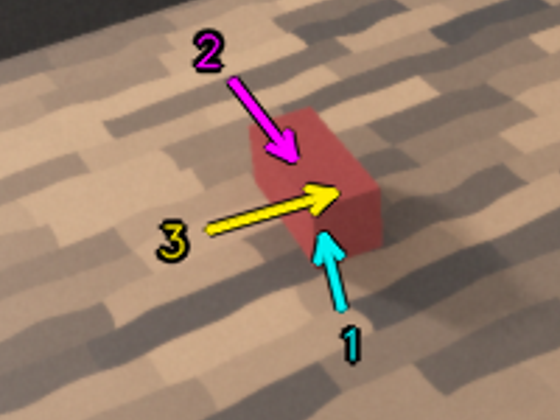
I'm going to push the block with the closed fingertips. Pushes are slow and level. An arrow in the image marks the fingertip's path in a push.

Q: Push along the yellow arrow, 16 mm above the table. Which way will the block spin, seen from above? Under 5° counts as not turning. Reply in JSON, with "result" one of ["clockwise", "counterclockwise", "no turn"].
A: {"result": "counterclockwise"}
